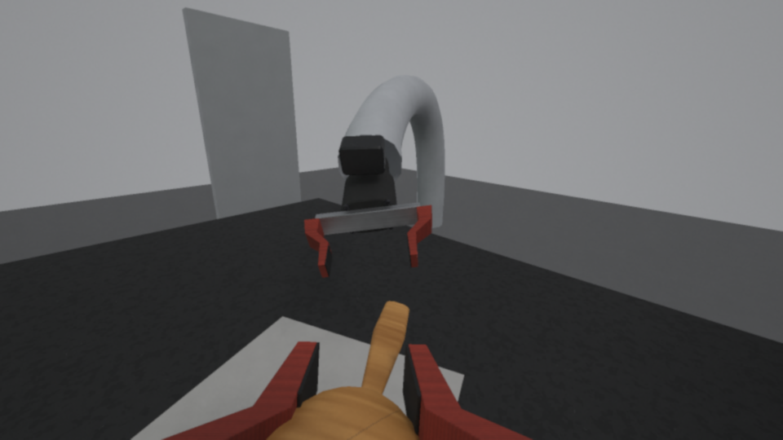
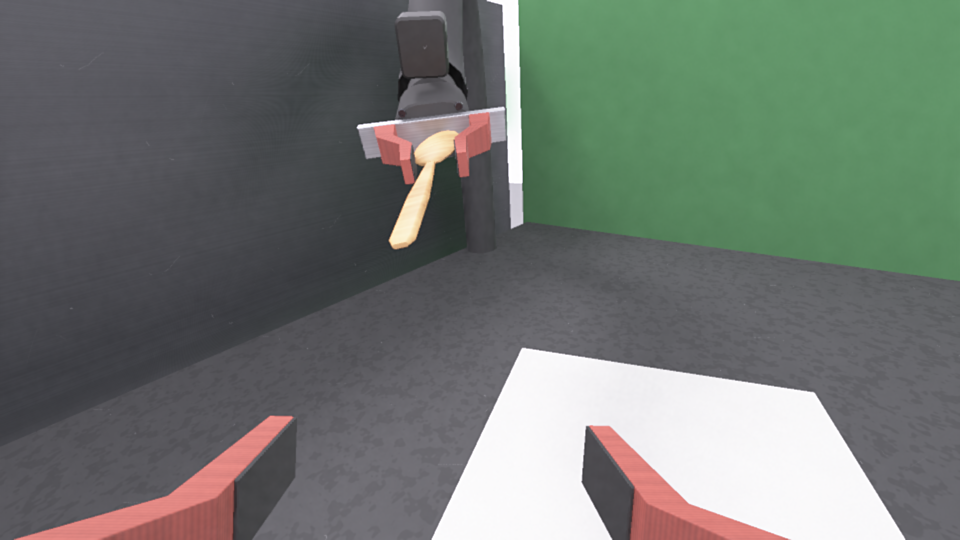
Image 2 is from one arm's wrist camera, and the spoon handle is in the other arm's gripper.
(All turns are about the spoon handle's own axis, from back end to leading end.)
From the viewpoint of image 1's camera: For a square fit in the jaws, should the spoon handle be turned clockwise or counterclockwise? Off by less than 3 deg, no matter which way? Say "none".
counterclockwise
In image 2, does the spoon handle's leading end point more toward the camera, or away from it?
toward
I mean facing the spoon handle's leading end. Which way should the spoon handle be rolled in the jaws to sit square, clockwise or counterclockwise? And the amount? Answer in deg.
clockwise, 13 deg
